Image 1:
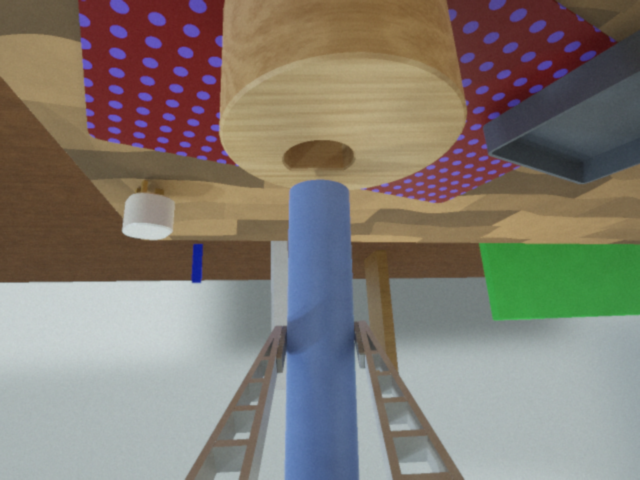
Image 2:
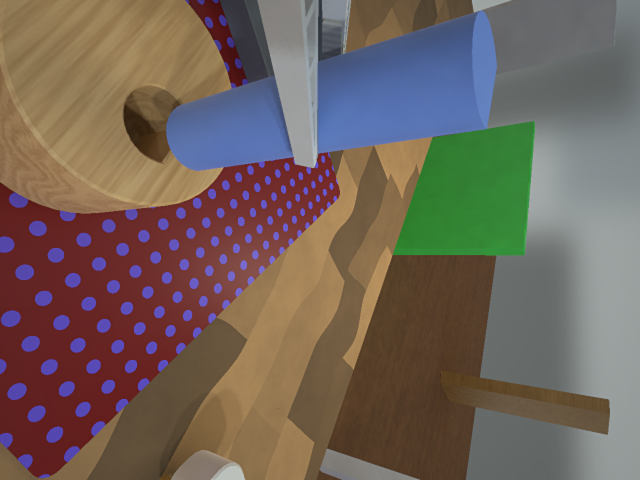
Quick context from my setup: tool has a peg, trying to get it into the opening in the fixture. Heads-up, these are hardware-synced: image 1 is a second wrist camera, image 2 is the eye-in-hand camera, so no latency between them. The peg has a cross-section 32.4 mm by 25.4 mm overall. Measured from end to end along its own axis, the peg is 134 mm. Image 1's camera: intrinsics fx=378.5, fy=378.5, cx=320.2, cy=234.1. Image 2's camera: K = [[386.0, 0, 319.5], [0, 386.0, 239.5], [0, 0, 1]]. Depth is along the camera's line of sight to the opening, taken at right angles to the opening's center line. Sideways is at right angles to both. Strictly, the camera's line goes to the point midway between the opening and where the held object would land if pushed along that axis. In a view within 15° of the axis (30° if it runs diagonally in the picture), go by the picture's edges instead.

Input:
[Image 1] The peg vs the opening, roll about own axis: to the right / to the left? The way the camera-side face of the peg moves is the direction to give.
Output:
left
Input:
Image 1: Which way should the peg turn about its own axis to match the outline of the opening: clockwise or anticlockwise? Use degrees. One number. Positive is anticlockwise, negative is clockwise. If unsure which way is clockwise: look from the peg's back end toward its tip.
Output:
-6
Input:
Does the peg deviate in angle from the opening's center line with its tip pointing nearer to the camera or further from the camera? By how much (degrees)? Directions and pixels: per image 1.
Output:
further, 1 degree
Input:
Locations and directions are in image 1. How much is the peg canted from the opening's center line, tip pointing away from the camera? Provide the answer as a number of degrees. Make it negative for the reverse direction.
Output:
1
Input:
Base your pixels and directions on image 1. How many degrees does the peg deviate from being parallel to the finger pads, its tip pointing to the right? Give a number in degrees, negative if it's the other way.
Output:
3
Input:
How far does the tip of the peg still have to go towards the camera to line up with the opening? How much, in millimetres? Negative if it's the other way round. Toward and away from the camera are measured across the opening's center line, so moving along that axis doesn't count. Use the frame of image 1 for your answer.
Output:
12.0
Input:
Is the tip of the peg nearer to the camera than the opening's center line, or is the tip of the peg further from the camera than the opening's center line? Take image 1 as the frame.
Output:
further
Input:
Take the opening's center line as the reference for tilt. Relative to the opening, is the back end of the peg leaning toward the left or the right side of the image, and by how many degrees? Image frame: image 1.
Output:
Toward the left side, 2 degrees
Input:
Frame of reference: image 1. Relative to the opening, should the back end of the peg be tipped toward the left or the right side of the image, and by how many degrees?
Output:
Toward the right side, 2 degrees
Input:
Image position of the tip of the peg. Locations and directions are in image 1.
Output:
[319, 192]
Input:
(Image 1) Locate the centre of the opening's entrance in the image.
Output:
[319, 159]
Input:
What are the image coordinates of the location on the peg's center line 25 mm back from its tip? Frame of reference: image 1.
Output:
[319, 237]
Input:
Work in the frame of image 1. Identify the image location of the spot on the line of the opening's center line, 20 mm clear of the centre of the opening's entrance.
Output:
[320, 195]
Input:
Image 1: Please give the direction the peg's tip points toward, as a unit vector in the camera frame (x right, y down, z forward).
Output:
[-0.01, -0.95, 0.31]
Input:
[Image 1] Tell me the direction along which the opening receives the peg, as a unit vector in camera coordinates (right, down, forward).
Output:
[-0.05, -0.95, 0.30]
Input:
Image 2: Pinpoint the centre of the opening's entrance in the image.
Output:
[160, 124]
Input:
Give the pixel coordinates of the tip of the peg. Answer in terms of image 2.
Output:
[195, 137]
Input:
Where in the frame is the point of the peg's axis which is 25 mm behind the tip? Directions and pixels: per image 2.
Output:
[230, 130]
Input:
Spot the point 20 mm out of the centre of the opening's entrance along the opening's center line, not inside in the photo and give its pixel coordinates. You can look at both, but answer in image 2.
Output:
[187, 116]
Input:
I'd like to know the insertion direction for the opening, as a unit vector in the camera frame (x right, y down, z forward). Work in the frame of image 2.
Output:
[-0.83, 0.02, 0.55]
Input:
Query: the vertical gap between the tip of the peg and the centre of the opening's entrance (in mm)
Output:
13.5 mm
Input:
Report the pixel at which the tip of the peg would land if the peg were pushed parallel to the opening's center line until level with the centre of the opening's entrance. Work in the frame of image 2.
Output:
[178, 142]
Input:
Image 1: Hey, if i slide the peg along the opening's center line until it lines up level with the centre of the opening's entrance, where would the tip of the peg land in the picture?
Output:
[318, 170]
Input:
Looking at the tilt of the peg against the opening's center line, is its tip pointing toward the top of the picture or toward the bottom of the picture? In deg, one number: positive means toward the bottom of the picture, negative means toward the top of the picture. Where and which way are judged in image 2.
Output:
-1
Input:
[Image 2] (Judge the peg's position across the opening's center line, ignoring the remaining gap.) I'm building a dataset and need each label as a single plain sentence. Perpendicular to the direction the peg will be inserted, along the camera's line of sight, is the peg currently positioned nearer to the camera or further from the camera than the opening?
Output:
It is positioned further from the camera.
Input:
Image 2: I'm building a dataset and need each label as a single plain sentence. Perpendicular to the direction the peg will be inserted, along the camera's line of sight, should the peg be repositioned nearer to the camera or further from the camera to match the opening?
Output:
It should be repositioned nearer to the camera.
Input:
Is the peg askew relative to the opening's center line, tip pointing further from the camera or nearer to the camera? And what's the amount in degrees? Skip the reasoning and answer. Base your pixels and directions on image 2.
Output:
further, 2 degrees
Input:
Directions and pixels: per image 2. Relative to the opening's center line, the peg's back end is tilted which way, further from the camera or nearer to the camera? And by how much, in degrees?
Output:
nearer, 2 degrees
